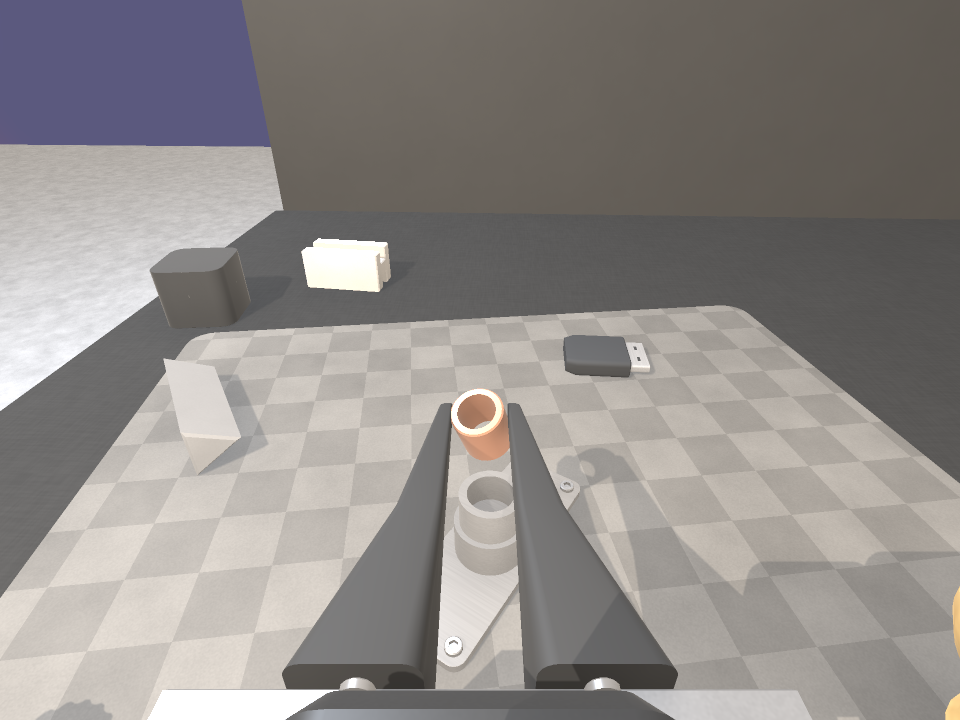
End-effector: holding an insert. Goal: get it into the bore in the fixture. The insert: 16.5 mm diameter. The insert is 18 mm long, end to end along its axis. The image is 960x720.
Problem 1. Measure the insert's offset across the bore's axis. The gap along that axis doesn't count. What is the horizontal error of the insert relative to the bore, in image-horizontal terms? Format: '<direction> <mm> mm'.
left 1.0 mm
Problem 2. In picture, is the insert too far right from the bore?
No
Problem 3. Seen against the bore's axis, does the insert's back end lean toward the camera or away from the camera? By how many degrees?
23 degrees toward
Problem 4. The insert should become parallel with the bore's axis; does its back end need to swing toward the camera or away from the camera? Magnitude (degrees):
23 degrees away
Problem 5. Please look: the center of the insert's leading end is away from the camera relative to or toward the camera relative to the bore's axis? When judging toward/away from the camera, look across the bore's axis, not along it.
toward
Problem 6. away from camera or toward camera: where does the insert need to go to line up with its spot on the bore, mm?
away from camera, 0.9 mm
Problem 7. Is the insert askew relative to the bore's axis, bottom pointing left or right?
right
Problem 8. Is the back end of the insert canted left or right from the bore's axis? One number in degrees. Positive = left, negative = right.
12
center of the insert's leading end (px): [488, 437]
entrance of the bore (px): [490, 493]
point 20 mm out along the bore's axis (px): [491, 450]
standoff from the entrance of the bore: 26.7 mm
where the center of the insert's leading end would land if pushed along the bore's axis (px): [487, 495]
